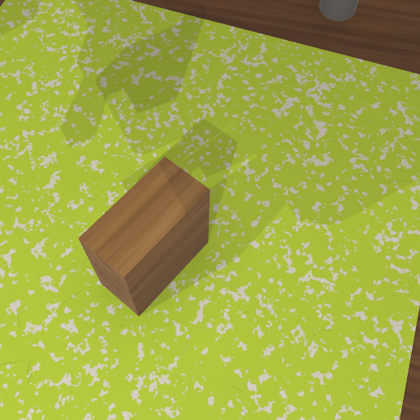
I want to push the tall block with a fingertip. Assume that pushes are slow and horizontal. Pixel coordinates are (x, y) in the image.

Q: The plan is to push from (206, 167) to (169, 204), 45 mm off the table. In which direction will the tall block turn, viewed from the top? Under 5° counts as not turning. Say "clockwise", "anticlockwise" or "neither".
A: neither
